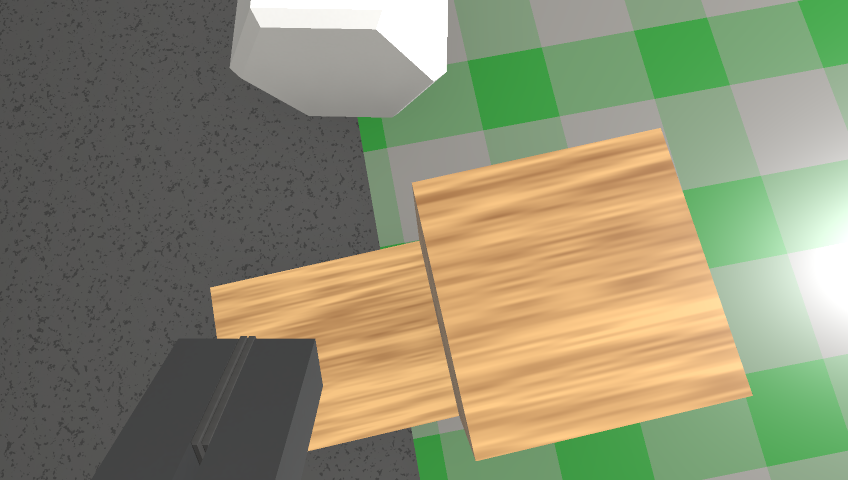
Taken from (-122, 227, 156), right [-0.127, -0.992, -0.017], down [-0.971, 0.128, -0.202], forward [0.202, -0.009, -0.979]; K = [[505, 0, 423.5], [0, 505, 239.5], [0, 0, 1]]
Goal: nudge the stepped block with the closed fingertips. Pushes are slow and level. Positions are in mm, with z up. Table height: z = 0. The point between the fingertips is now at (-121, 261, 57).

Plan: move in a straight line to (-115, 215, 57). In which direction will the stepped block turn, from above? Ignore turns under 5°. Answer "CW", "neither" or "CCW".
neither
